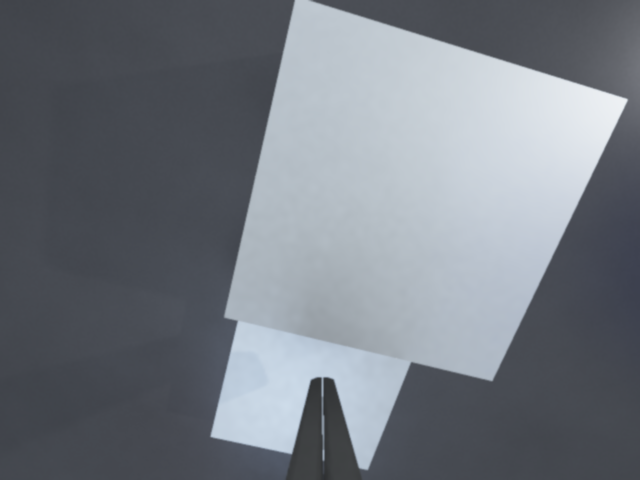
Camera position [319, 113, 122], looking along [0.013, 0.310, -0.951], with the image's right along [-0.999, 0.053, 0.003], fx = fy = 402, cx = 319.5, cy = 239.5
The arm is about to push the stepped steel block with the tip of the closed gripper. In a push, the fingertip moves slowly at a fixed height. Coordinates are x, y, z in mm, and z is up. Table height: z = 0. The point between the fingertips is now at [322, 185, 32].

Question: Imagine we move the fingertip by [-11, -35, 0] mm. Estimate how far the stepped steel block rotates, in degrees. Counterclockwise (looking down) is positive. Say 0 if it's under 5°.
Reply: 0
